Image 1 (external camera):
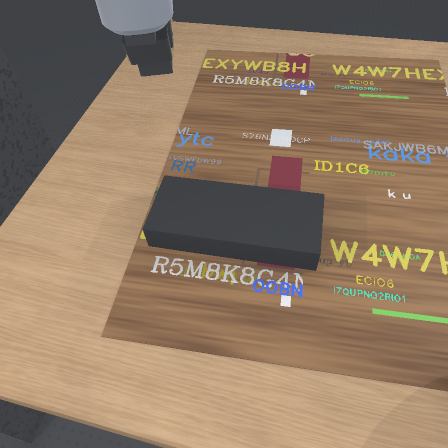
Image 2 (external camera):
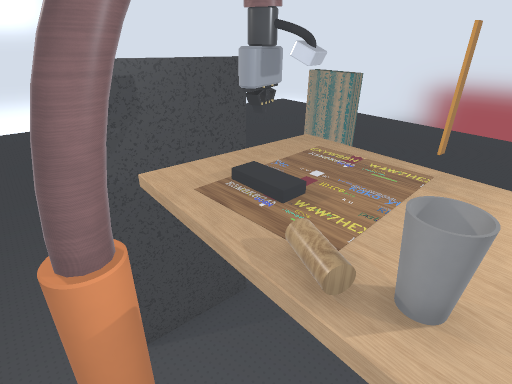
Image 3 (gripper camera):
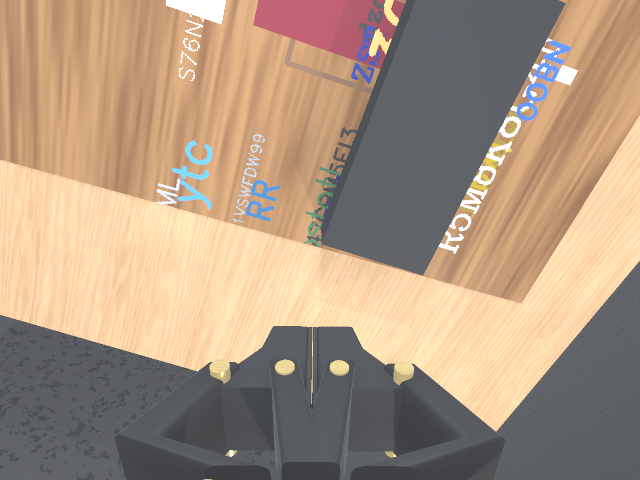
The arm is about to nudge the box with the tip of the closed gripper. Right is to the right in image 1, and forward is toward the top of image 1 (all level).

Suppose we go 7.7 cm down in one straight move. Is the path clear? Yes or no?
Yes
